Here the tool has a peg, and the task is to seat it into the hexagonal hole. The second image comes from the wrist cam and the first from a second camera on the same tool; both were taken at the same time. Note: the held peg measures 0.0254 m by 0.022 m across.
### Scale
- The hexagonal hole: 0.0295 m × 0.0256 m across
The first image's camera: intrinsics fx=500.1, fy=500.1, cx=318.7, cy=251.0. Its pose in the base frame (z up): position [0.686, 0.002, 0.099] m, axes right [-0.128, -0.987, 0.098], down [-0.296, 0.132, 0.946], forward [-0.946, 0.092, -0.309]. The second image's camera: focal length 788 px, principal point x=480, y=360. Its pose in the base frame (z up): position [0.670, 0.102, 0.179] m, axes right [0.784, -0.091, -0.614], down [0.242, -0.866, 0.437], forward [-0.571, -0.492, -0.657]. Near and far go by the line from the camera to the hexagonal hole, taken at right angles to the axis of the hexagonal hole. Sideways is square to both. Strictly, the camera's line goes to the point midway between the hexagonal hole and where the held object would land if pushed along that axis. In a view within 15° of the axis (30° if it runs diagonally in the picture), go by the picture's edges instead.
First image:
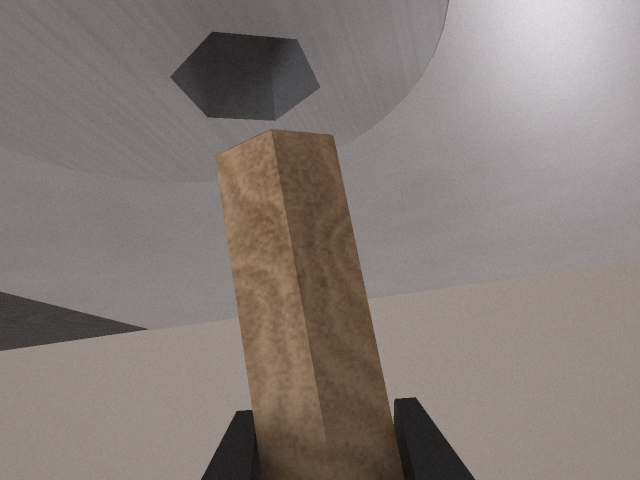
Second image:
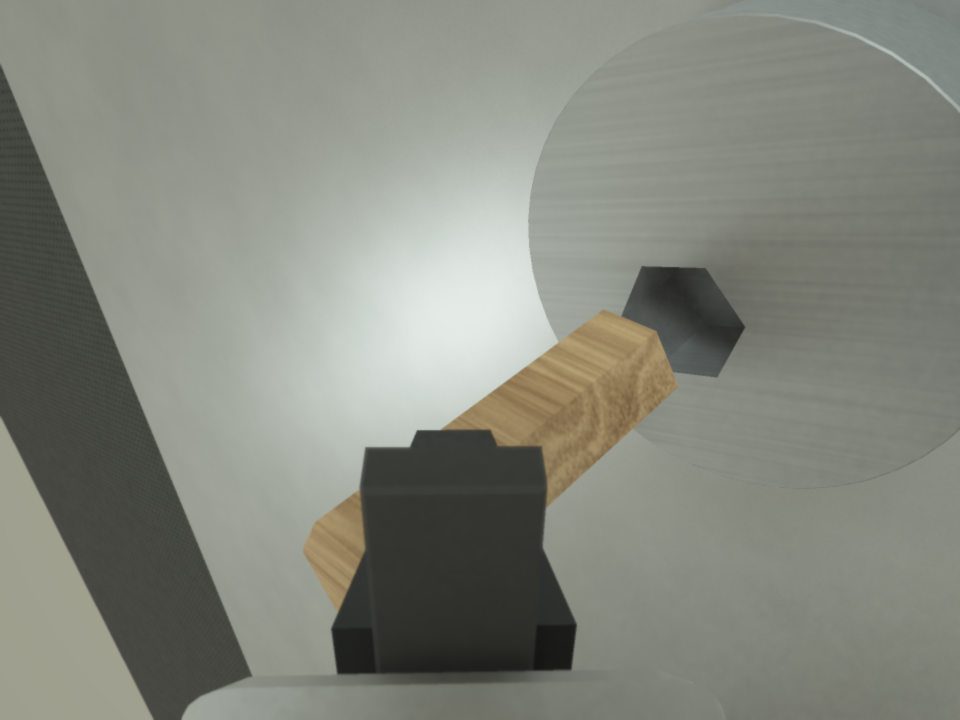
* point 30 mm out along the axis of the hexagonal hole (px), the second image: x=610, y=384
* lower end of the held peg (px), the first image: x=276, y=157
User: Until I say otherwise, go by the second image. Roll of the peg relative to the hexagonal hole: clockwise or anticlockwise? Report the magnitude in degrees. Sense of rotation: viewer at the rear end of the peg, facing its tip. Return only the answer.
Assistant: 16° clockwise
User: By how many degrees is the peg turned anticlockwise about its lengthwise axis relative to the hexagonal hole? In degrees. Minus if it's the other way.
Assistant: -16
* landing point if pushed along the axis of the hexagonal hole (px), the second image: x=660, y=332
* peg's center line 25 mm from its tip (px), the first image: x=299, y=281
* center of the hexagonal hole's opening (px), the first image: x=248, y=82
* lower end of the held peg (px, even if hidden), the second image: x=627, y=361
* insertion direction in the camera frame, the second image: [0.61, -0.44, 0.66]
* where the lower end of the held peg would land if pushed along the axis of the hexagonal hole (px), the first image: x=271, y=93
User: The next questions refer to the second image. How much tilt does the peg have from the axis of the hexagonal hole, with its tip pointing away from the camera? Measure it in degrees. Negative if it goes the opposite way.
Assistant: -7
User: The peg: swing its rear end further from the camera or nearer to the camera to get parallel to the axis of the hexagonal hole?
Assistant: nearer
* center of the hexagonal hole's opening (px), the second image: x=679, y=322
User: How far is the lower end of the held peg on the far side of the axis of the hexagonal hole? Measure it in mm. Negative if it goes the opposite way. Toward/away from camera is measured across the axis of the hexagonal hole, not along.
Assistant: +5.8
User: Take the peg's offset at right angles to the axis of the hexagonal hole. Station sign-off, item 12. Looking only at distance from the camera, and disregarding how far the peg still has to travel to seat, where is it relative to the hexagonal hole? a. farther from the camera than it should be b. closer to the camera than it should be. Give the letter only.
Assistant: a
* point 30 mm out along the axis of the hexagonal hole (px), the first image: x=257, y=224
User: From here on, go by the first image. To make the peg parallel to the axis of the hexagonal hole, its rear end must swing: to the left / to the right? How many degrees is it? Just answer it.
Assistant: 5° left
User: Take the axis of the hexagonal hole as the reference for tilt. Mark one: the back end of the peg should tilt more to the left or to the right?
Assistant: left
